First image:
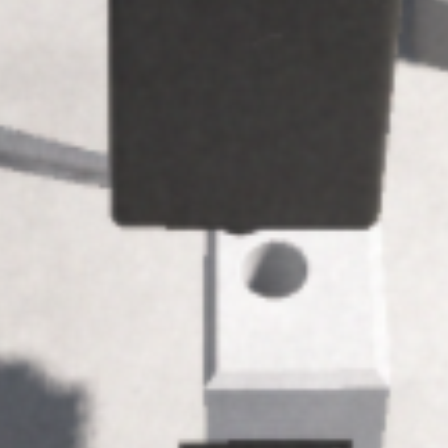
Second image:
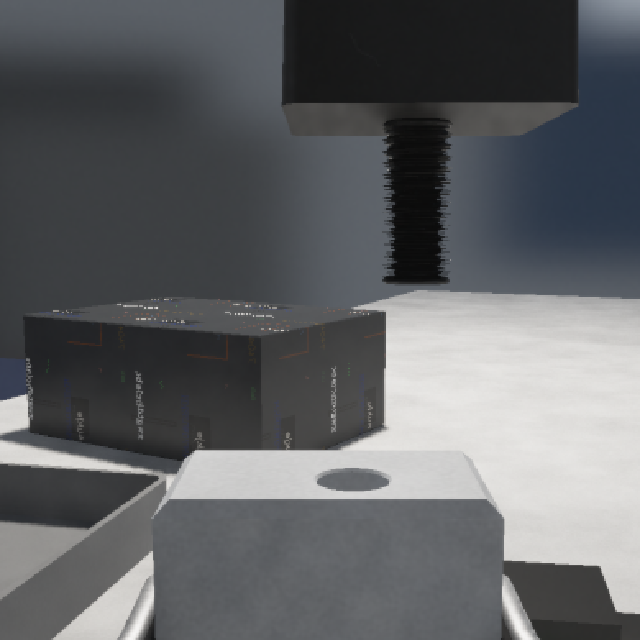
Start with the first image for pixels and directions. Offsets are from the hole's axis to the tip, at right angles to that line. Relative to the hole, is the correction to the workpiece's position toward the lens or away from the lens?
Away from the lens
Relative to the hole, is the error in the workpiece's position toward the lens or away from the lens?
Toward the lens
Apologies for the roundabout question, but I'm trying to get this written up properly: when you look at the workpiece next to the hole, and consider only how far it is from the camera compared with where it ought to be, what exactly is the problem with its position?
It's too close to the camera
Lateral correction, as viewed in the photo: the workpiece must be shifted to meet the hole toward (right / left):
Right
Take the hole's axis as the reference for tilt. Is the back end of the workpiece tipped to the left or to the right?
right
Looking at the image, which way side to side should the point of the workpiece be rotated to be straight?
Right
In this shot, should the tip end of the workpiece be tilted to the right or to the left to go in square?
It should be tilted to the right.
